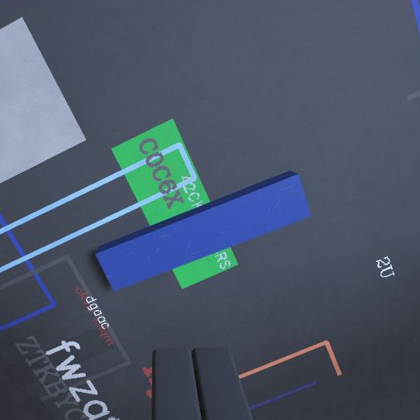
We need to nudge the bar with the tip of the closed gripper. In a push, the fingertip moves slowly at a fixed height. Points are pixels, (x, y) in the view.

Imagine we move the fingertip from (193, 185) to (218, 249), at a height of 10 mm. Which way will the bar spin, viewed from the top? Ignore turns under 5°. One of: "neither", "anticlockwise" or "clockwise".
clockwise
